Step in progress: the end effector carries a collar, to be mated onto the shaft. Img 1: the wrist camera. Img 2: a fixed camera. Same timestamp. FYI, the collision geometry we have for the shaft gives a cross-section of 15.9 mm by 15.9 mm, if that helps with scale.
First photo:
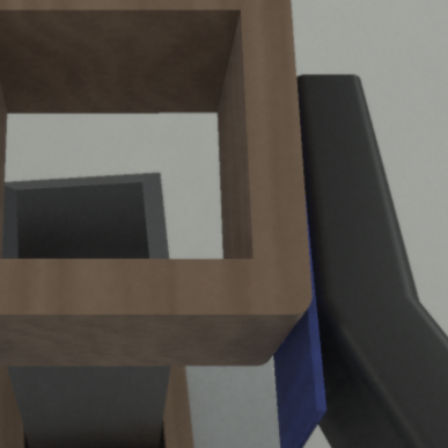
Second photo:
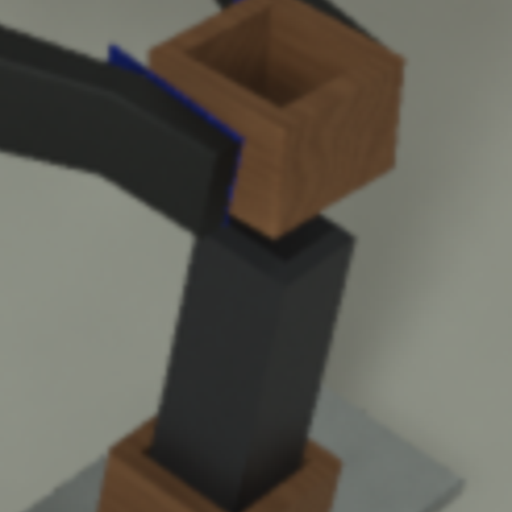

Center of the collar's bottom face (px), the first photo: (112, 213)
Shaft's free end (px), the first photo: (82, 243)
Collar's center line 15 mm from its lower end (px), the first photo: (112, 145)
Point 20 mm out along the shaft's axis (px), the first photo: (76, 134)
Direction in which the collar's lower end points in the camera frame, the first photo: [0.00, 0.37, 0.93]
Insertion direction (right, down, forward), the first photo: [0.00, 0.49, 0.87]
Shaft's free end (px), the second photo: (278, 221)
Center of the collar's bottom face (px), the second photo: (267, 164)
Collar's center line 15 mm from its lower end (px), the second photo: (275, 73)
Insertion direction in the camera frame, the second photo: [-0.09, 0.78, 0.62]
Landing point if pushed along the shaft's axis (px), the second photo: (254, 221)
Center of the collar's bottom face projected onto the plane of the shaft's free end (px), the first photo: (112, 264)

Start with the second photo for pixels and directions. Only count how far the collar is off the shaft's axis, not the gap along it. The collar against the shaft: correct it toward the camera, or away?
away

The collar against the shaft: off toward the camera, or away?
toward the camera

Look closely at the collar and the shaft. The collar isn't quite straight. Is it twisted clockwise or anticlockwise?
clockwise

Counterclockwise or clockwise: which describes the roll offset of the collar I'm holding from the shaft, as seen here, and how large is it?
Clockwise, 4°.

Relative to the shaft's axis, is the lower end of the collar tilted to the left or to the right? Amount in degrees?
Right, 6°

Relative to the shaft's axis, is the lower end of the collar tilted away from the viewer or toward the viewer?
Toward

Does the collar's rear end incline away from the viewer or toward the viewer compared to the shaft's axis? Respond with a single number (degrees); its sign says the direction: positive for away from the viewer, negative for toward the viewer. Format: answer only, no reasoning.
4

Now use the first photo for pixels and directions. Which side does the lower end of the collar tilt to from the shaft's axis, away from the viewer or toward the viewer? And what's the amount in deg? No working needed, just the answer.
Away, 8°

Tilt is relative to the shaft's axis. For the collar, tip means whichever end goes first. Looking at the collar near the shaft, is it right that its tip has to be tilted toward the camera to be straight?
Yes

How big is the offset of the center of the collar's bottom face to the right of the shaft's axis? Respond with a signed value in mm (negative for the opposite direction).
3

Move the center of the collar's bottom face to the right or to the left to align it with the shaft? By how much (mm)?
Left, 3 mm
